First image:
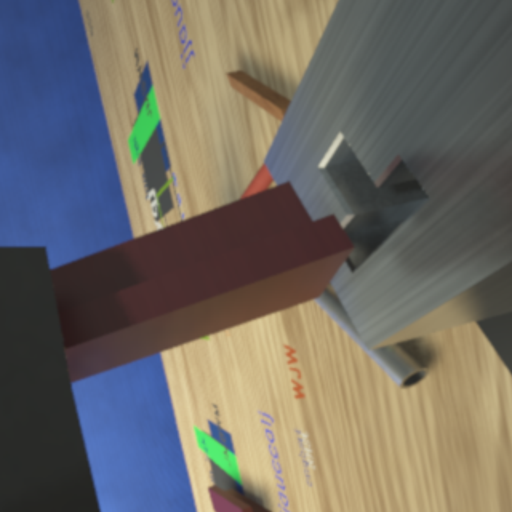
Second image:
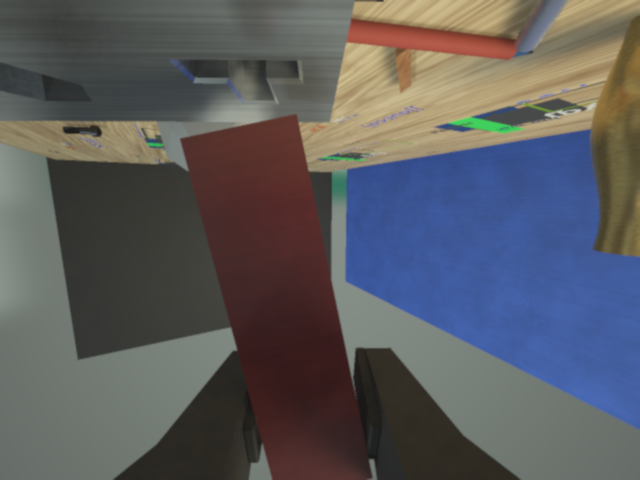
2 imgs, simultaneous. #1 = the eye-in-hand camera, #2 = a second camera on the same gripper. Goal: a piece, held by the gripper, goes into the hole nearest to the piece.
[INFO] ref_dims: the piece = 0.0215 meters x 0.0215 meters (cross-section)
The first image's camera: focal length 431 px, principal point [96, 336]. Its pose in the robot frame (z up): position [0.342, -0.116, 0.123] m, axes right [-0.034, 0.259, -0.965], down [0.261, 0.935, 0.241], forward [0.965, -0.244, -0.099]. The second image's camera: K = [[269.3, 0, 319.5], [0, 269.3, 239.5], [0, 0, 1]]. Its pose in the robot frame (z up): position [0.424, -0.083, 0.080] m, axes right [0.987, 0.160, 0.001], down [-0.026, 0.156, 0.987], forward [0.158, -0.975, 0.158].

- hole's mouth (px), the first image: [356, 193]
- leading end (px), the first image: [309, 231]
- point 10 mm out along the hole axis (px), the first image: [312, 203]
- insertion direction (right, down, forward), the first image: [0.97, -0.24, 0.10]
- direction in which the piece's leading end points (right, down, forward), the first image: [0.94, -0.33, -0.08]
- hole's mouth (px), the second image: [250, 86]
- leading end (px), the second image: [251, 139]
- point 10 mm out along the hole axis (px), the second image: [252, 132]
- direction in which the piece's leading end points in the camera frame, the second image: [-0.20, -0.97, -0.14]
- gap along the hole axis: 12.9 mm
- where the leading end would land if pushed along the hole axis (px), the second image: [249, 75]
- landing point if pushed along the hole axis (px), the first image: [366, 217]

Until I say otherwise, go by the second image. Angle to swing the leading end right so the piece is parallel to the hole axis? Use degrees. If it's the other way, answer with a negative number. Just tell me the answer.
11

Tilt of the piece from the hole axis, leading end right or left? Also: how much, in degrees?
11 degrees left

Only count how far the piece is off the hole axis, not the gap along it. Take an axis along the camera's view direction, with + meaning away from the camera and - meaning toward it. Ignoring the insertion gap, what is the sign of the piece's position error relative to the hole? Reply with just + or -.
-

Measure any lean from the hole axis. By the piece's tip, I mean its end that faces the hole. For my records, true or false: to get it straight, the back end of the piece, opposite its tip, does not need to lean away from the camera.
False

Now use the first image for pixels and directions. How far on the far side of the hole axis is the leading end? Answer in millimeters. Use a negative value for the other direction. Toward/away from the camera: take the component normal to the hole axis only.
-2.0
